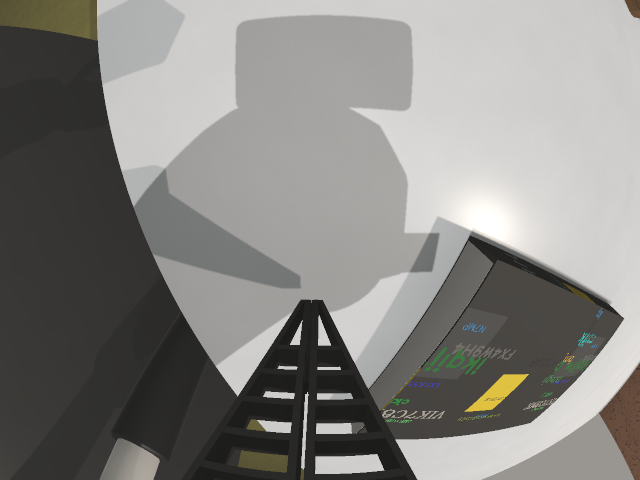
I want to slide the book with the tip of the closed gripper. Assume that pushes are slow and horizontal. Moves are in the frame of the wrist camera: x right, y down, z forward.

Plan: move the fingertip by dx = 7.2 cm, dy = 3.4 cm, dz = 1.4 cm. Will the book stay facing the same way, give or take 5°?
Yes.

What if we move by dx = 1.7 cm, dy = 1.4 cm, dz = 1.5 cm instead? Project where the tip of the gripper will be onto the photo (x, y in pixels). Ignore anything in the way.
(349, 326)
